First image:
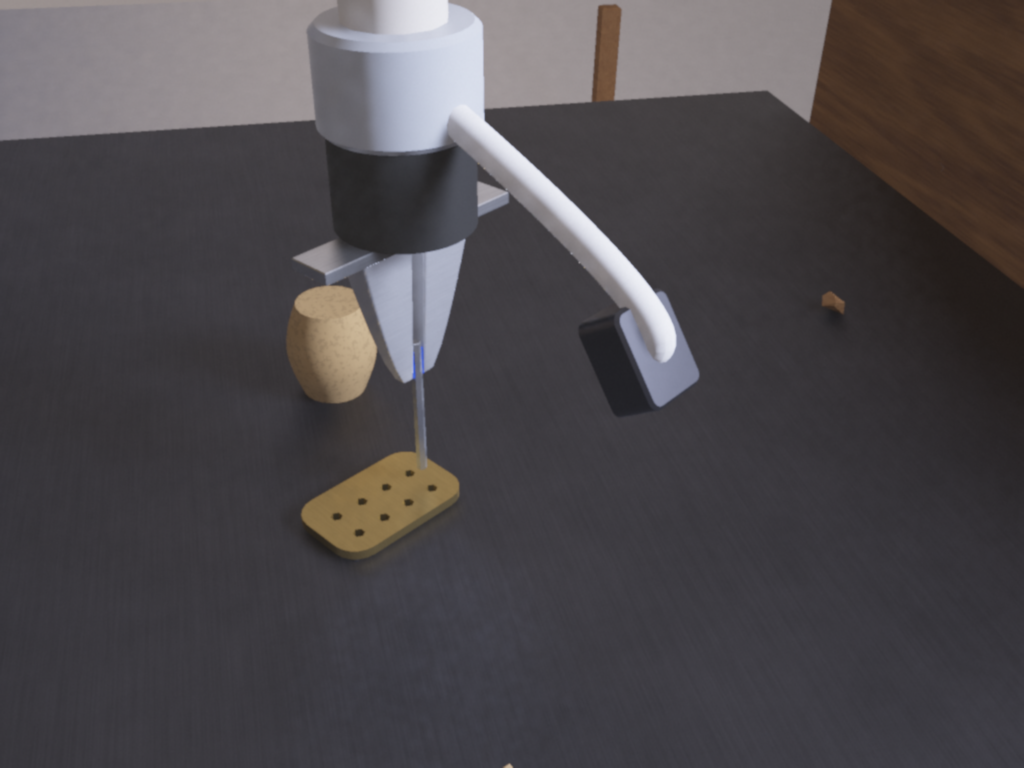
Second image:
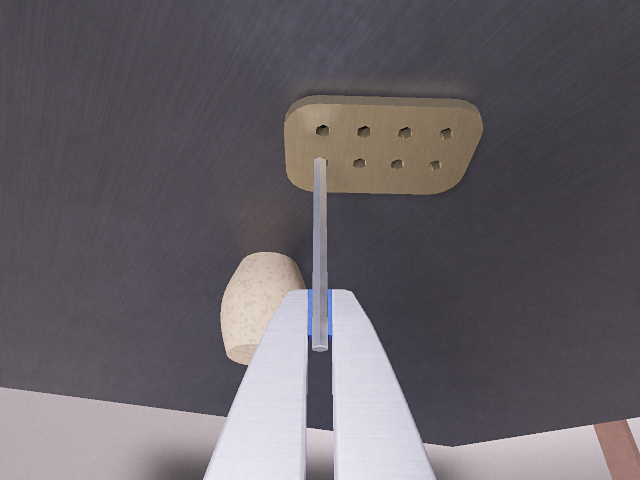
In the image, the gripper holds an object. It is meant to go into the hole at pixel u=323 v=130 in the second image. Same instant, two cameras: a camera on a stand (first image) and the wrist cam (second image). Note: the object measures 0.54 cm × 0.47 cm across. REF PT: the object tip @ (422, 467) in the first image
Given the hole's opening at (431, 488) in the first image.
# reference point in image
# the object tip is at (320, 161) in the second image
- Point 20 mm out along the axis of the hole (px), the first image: (431, 457)
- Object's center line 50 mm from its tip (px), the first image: (417, 386)
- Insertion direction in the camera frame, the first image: [-0.03, 0.83, 0.56]
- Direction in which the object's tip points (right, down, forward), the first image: [0.00, 0.84, 0.55]
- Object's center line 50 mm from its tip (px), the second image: (319, 272)
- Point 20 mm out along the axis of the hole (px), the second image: (323, 167)
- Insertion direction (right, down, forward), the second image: [0.01, -0.82, 0.57]
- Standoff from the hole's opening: 8.6 mm
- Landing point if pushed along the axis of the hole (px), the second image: (320, 146)
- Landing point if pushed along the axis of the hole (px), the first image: (422, 480)
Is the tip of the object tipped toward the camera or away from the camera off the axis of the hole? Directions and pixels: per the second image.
Toward
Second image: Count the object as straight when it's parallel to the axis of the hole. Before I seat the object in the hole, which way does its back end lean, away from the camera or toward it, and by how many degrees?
Away from the camera, by 2 degrees.
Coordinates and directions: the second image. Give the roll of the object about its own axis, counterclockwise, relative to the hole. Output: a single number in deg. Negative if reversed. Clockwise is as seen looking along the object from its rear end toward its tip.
+2
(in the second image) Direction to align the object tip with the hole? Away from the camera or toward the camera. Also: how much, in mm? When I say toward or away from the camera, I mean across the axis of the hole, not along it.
Toward, 7.9 mm
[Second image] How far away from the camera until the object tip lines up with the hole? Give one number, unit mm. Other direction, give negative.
-7.9
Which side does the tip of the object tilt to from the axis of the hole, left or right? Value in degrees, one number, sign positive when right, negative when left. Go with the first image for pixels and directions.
+1
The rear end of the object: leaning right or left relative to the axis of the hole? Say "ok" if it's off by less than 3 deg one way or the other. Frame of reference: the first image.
ok
